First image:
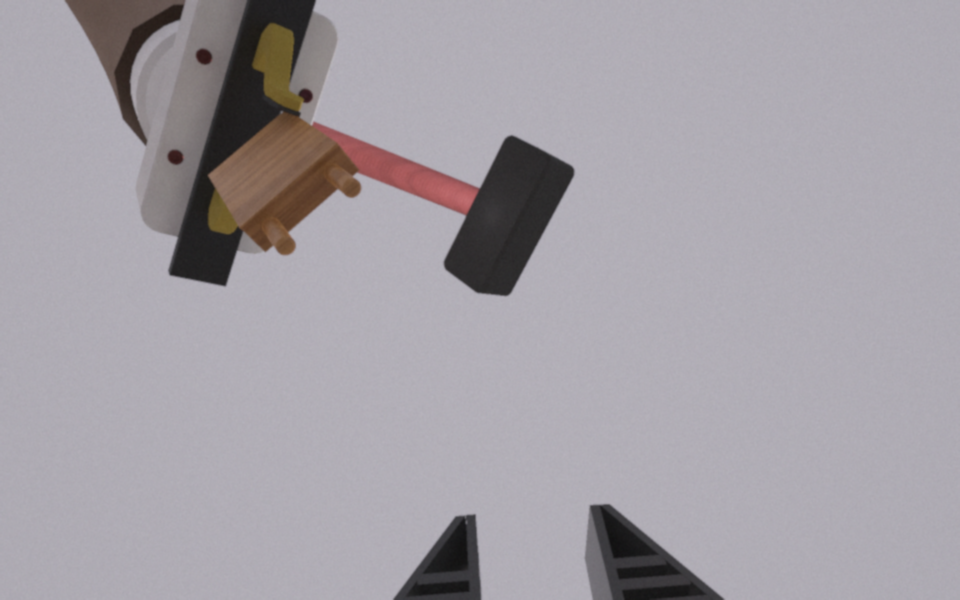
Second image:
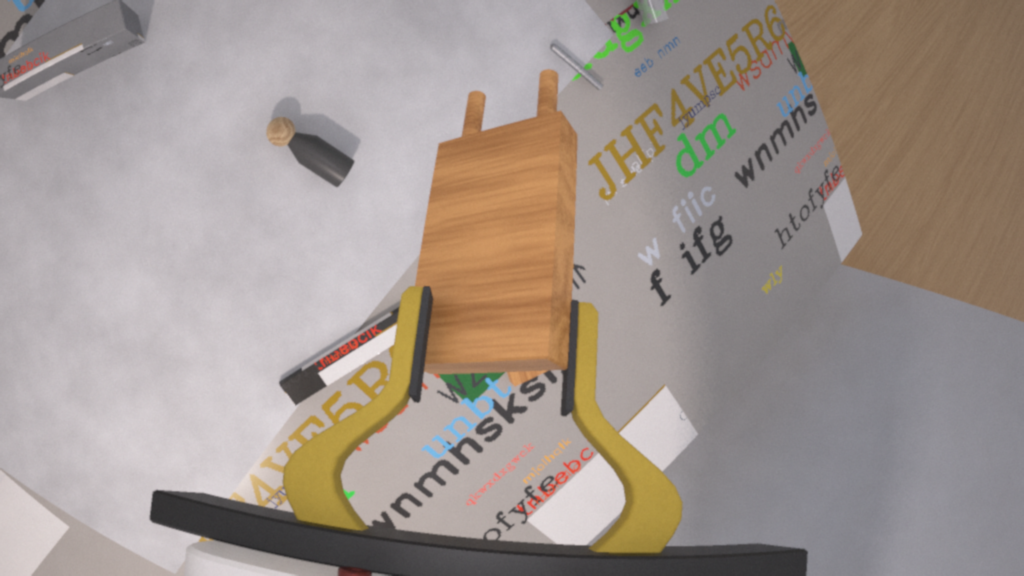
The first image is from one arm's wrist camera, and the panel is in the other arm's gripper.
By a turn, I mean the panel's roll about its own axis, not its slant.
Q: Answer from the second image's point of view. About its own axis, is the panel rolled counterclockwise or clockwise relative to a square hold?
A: Counterclockwise

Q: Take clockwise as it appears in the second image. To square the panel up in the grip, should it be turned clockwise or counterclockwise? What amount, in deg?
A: 31° clockwise
